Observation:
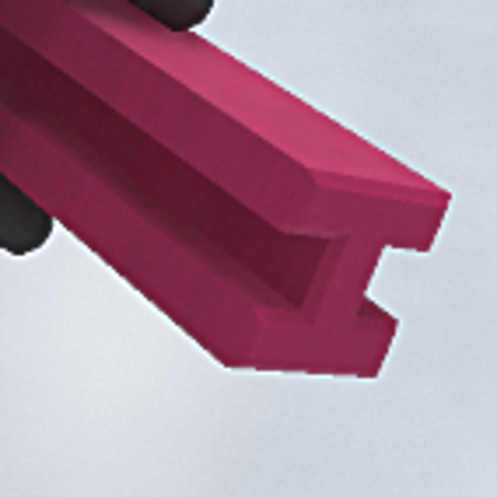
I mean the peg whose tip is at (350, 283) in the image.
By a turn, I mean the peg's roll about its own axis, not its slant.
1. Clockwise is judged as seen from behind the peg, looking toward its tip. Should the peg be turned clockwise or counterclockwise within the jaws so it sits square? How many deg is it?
counterclockwise, 13.8°
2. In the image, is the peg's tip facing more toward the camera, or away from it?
toward
